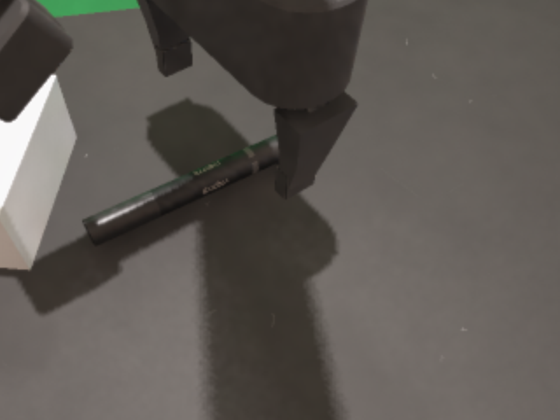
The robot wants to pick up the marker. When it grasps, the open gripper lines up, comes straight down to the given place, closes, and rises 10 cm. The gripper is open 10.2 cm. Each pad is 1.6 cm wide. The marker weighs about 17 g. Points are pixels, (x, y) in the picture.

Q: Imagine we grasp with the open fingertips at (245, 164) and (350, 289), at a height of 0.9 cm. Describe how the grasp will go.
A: A finger hits the marker on the way in.
